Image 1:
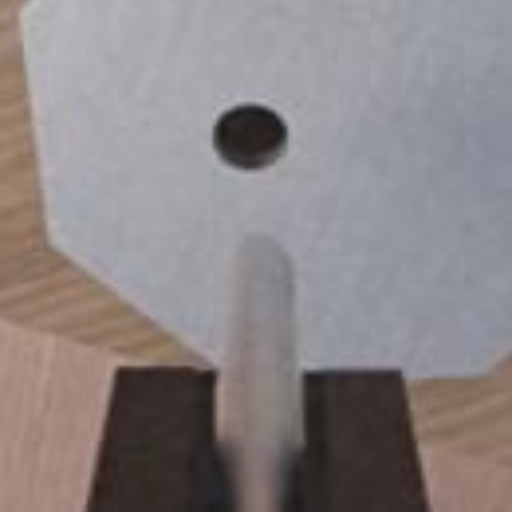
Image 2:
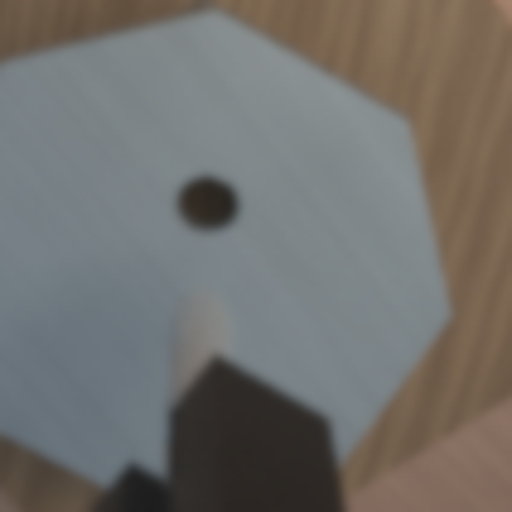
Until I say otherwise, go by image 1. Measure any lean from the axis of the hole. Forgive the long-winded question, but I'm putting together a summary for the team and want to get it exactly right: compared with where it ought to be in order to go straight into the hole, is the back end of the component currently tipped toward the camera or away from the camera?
Toward
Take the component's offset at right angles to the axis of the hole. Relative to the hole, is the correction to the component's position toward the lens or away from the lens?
Away from the lens
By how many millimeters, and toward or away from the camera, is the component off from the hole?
2.0 mm toward the camera.
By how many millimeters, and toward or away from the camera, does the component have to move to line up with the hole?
2.0 mm away from the camera.
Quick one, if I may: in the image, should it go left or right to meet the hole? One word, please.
left
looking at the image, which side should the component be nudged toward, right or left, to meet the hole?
left
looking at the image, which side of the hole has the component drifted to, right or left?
right
